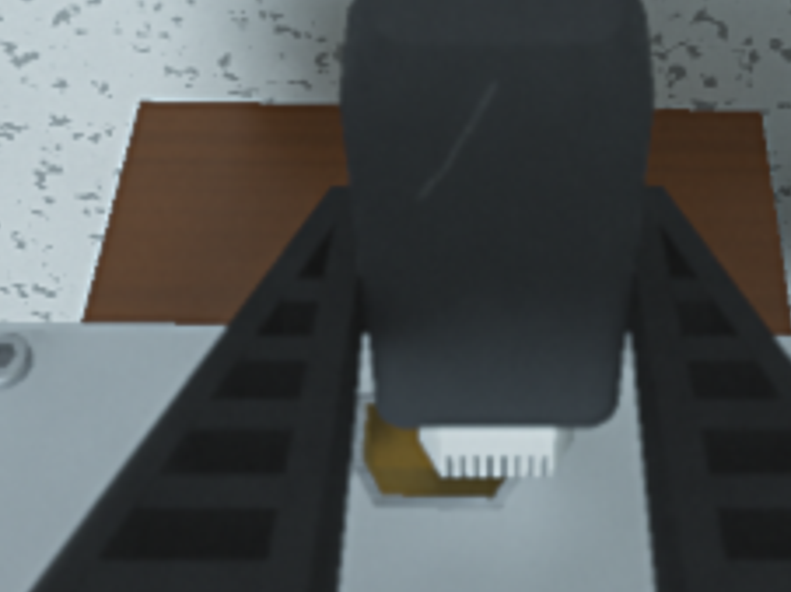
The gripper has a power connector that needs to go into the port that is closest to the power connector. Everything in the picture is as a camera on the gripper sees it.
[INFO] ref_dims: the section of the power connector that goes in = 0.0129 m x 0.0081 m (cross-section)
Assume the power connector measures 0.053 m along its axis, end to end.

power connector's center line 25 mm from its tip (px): (496, 262)
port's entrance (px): (440, 449)
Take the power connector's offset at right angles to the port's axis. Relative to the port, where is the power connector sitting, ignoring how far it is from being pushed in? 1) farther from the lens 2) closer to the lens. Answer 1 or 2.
1
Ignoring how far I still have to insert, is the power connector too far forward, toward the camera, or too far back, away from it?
It's too far back.
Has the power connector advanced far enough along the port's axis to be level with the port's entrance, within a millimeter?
yes
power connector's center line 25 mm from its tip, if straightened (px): (496, 262)
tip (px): (496, 432)
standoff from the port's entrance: 0.1 mm
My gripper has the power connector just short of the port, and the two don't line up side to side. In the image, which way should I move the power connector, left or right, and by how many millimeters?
Left, 4.8 mm
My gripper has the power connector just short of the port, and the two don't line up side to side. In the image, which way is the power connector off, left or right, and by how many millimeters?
Right, 4.8 mm
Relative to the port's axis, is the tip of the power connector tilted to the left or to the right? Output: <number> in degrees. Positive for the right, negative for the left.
0
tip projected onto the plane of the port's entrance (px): (496, 433)
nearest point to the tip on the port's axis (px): (440, 448)
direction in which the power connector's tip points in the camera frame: [0.00, 0.73, 0.69]
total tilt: 0 deg
